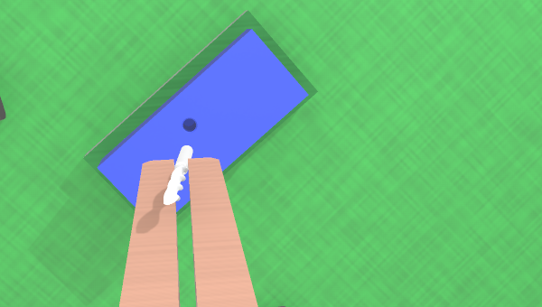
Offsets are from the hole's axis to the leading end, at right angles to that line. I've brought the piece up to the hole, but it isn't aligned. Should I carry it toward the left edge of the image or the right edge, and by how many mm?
The right edge, 1.4 mm

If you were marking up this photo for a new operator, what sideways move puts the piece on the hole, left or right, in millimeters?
Right, 1.4 mm

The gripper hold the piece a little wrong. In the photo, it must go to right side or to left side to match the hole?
Right side

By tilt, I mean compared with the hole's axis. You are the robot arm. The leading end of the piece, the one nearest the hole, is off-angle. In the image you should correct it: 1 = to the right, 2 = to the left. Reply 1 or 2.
2

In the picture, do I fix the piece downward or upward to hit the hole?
Fix it upward in the picture.
